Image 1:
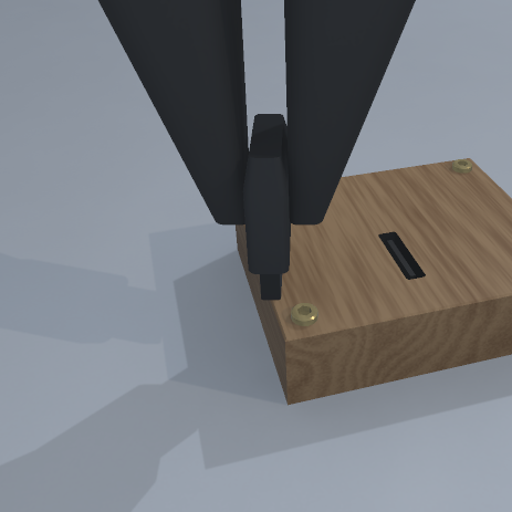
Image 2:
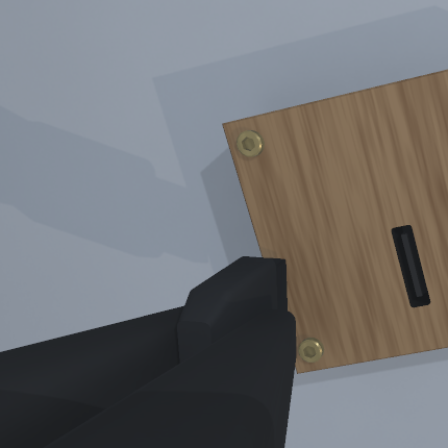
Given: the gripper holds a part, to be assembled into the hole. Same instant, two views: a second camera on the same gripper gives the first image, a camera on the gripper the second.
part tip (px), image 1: [272, 273]
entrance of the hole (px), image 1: [401, 254]
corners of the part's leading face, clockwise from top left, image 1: [265, 248], [283, 248], [281, 300], [260, 300]
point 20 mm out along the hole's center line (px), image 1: [407, 179]
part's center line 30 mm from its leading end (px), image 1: [267, 153]
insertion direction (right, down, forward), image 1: [0.01, 0.83, 0.55]
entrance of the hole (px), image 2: [411, 266]
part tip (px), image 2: [278, 296]
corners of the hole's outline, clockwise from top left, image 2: [390, 228], [411, 224], [431, 304], [410, 308]
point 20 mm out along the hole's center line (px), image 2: [389, 297]
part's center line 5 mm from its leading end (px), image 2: [269, 305]
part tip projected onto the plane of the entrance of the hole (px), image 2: [281, 294]
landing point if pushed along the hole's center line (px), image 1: [273, 278]
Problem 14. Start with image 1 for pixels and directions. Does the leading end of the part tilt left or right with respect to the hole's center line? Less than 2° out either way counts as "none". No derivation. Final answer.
none
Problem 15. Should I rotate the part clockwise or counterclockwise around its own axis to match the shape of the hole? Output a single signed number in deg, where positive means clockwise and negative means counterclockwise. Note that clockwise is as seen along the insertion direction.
-16
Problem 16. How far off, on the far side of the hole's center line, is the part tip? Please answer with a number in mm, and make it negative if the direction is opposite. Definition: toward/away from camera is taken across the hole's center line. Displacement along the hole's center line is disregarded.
-10.1
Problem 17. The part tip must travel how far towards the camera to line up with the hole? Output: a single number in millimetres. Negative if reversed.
-10.1
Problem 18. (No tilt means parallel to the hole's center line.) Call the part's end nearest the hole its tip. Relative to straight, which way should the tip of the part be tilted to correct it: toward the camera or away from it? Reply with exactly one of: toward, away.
toward
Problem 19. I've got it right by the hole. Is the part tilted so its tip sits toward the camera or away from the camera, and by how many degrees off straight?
Tip away from the camera, 2°
